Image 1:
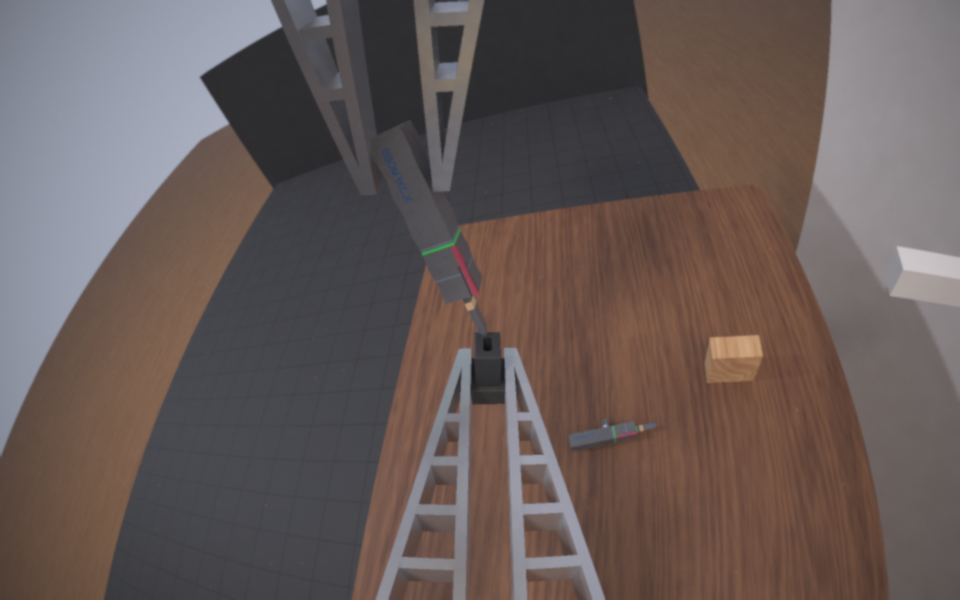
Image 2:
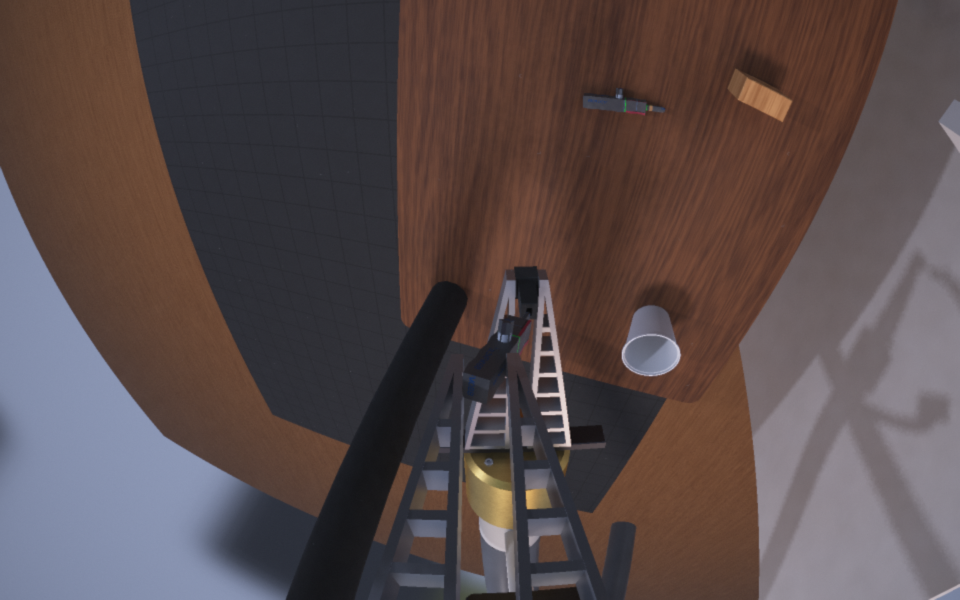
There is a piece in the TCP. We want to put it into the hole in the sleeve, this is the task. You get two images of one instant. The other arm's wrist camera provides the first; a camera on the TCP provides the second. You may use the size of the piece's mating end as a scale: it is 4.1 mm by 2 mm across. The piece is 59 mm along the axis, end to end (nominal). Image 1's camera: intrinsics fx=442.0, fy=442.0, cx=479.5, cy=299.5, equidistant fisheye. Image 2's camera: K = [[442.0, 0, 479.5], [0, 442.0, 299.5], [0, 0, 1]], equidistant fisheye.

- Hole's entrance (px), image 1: [487, 344]
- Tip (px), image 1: [484, 333]
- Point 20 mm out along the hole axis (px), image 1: [486, 295]
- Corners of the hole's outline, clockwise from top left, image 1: [482, 337], [492, 337], [492, 351], [482, 351]
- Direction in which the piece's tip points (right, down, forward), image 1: [0.38, 0.82, 0.44]
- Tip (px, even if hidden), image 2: [528, 315]
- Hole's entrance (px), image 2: [529, 312]
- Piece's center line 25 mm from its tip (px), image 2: [510, 340]
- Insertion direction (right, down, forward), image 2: [0.00, -0.65, 0.76]
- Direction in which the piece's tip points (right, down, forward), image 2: [0.36, -0.34, 0.87]
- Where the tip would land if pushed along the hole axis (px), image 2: [527, 309]
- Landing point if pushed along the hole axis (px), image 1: [485, 340]
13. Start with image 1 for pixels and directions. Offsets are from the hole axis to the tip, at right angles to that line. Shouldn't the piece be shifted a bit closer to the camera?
Yes
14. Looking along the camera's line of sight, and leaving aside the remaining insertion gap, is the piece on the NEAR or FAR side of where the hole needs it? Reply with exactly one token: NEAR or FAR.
FAR
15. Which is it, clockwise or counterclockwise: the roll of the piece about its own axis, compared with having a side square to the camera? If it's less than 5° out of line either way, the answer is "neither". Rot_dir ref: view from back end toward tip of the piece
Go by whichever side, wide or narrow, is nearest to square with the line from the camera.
Clockwise
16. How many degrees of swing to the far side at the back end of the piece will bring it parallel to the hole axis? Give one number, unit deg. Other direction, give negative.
-19.8
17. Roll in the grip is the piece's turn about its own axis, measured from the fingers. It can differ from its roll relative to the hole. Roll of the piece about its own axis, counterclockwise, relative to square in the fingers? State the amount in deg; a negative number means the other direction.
-7.4
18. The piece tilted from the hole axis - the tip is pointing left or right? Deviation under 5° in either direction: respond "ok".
Right
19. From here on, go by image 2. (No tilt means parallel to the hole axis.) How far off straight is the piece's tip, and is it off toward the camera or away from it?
22.4°, away from the camera
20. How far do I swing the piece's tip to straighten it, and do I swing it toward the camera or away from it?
22.4°, toward the camera
